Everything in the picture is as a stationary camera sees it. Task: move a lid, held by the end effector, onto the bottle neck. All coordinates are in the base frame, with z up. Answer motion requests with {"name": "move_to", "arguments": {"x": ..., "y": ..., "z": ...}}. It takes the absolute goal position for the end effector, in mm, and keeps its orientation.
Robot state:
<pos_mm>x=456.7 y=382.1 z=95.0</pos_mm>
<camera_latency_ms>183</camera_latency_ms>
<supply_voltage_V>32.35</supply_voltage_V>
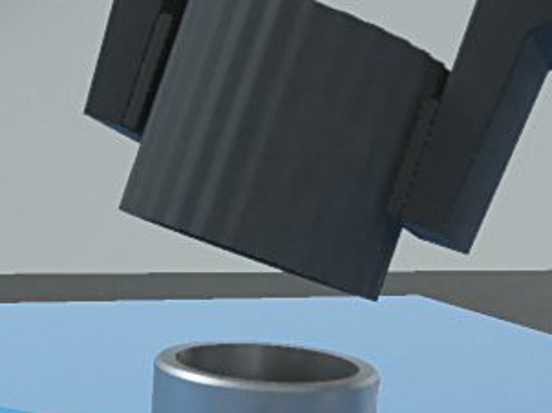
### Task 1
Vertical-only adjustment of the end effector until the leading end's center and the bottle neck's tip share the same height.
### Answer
{"name": "move_to", "arguments": {"x": 456.7, "y": 382.1, "z": 81.5}}
